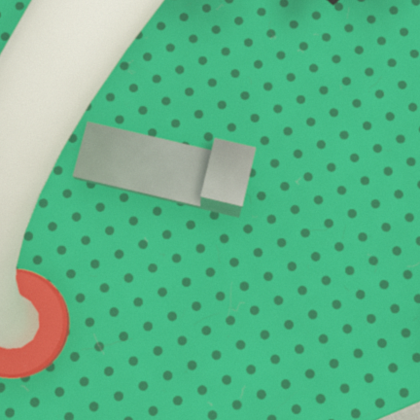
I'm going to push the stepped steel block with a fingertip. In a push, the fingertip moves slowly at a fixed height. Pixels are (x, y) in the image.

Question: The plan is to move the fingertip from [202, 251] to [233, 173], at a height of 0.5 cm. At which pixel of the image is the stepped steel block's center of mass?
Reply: [192, 173]

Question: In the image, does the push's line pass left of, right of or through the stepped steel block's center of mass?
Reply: Right of it

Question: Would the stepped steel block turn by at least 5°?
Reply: Yes.
